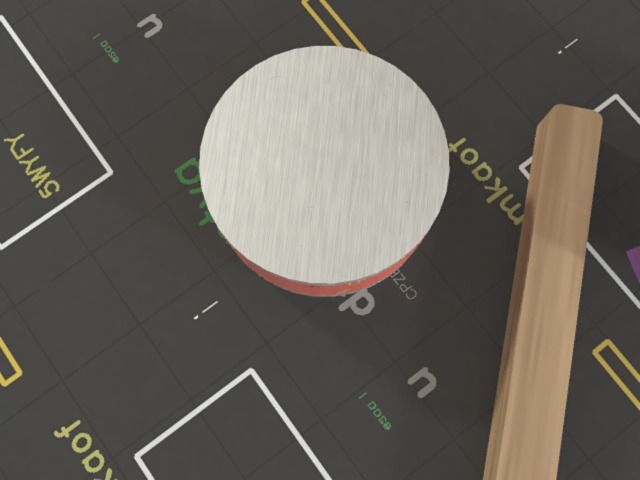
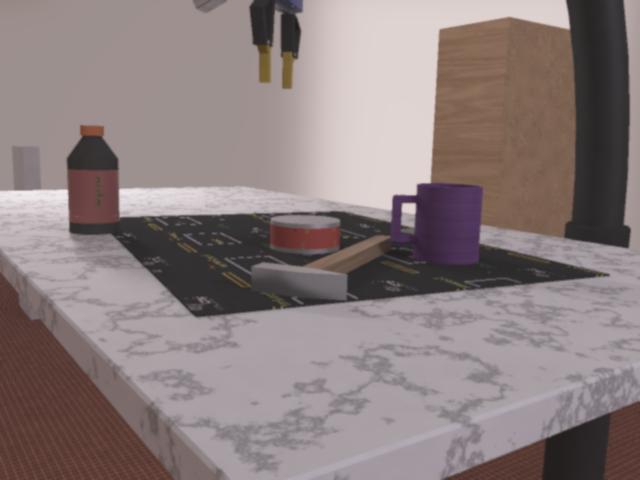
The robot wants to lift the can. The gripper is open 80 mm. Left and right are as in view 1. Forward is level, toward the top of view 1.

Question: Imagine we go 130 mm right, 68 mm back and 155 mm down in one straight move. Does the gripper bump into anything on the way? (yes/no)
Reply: no
